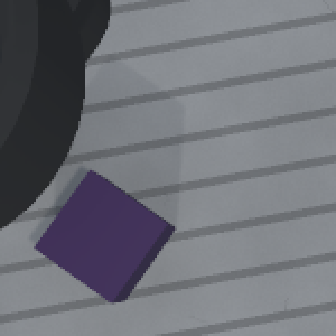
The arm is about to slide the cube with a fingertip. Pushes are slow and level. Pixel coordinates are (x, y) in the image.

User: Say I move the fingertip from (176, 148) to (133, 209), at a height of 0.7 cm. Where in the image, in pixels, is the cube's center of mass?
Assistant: (108, 237)

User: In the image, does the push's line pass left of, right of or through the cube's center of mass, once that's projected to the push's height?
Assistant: Through it

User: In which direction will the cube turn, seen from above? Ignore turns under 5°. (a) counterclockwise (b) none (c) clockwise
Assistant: b
